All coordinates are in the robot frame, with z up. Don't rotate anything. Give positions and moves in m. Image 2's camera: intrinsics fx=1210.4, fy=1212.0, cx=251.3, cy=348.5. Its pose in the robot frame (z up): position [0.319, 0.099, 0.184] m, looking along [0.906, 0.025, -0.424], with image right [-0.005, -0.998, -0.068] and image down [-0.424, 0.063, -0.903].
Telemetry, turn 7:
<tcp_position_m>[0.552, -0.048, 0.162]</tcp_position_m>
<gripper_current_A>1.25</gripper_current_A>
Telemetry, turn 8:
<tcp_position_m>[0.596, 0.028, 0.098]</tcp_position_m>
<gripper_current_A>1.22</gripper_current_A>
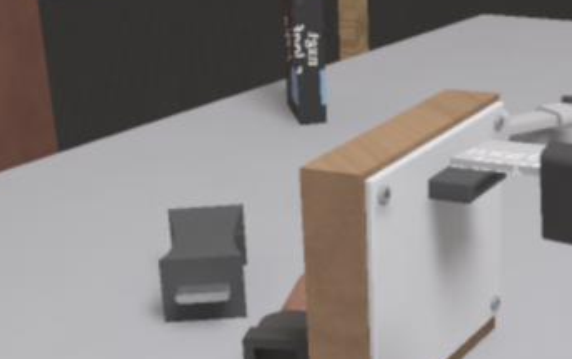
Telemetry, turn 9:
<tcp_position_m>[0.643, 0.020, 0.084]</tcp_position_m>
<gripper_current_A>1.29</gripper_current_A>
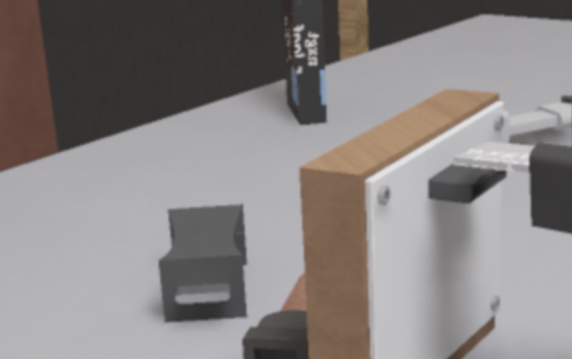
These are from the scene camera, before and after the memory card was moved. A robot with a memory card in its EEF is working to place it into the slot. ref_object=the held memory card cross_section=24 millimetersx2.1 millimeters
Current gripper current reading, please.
1.29 A

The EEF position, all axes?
[0.643, 0.020, 0.084]

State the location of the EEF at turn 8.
[0.596, 0.028, 0.098]
